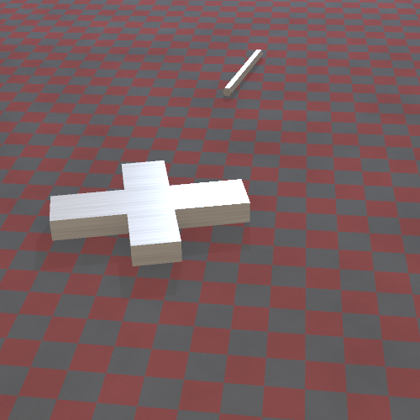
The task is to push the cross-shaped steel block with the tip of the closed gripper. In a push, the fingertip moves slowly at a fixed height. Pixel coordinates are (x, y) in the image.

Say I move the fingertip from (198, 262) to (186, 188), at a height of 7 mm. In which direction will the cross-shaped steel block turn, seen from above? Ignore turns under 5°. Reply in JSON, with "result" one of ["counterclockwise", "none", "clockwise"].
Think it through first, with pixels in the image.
In the image, it goes mostly up.
The center of mass is at (149, 209).
The push's line passes right of the center of mass.
Pushing up, right of the center of mass, turns it counterclockwise.
Answer: {"result": "counterclockwise"}
